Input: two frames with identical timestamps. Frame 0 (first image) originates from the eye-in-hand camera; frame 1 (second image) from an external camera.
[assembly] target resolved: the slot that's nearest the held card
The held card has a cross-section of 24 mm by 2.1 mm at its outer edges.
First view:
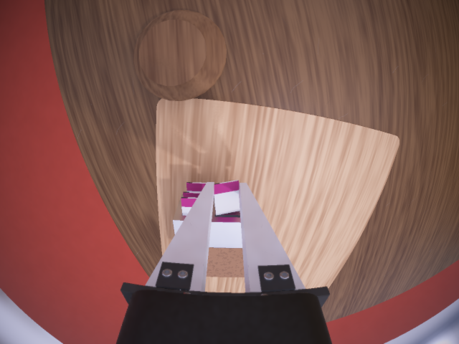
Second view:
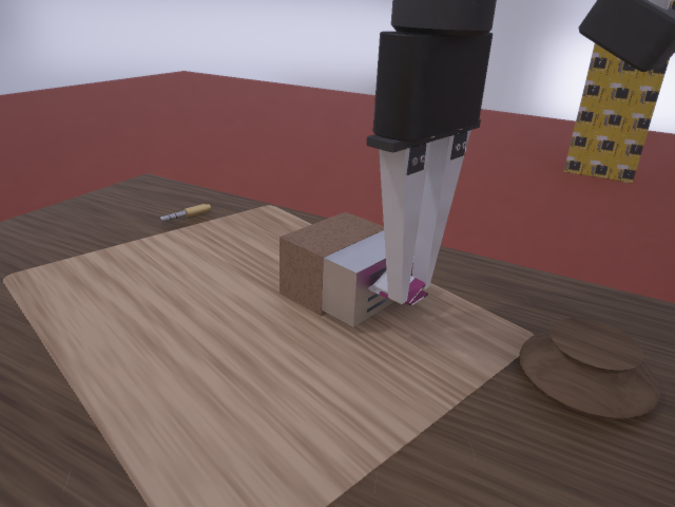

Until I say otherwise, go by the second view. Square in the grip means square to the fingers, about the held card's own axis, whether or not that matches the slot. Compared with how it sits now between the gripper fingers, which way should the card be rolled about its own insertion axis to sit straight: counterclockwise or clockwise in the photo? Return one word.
clockwise

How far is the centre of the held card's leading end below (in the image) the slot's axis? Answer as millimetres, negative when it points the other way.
2.6

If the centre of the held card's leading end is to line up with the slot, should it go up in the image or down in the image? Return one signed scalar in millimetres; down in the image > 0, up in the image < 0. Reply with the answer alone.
-2.6

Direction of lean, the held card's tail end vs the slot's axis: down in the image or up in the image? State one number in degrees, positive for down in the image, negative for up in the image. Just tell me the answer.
1

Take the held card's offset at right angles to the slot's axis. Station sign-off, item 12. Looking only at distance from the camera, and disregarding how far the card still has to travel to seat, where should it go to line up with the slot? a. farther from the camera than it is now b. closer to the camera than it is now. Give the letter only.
b

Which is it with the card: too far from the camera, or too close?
Too far from the camera, 1.7 mm.

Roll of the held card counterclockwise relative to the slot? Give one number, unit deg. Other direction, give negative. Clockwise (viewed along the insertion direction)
16

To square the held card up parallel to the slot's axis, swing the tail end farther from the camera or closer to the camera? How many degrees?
closer, 7 degrees
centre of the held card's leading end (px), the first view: [228, 212]
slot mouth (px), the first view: [227, 216]
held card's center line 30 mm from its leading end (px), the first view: [226, 184]
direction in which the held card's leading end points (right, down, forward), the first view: [0.06, 0.93, 0.36]
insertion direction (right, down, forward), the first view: [-0.03, 0.90, 0.43]
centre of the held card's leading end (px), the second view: [381, 276]
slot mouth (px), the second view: [380, 272]
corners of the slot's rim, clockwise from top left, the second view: [369, 275], [390, 264], [389, 268], [369, 279]
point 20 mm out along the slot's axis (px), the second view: [401, 281]
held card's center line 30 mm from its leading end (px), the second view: [415, 292]
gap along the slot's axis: 1.9 mm
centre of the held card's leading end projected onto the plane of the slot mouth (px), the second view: [379, 275]
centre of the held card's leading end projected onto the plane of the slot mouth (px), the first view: [227, 214]

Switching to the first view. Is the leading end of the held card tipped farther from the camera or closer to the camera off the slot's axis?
closer

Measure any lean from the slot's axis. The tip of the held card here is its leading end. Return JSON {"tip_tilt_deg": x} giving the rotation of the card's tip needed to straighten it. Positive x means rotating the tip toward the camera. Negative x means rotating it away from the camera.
{"tip_tilt_deg": -4}
